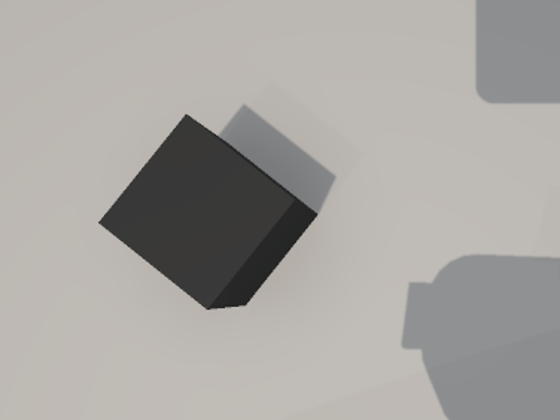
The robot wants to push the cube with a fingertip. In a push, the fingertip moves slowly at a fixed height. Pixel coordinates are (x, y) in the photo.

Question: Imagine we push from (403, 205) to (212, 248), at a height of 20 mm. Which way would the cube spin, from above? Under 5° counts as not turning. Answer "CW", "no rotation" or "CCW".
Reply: CW
